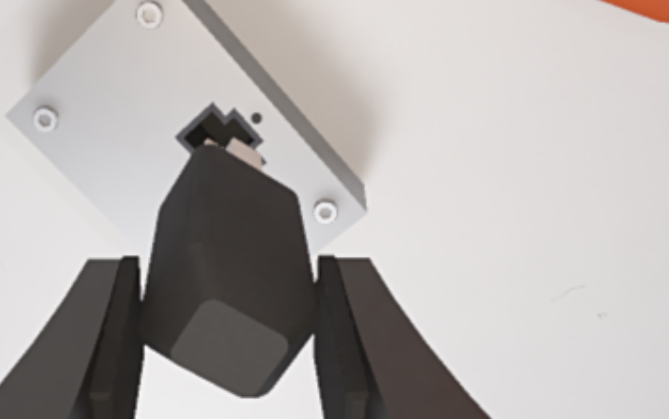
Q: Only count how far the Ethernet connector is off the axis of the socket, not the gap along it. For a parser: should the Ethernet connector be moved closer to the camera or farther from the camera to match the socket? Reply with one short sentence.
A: It should be moved farther from the camera.
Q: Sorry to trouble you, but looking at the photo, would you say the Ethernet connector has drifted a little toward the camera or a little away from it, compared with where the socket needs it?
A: toward
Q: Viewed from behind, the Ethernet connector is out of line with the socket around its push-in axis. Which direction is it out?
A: Counterclockwise
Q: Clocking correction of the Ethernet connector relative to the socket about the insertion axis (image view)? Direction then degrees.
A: CW 16 deg
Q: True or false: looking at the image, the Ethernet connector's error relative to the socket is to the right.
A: True
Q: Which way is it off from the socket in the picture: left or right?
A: Right
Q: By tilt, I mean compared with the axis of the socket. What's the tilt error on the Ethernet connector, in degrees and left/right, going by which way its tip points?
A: 5° left
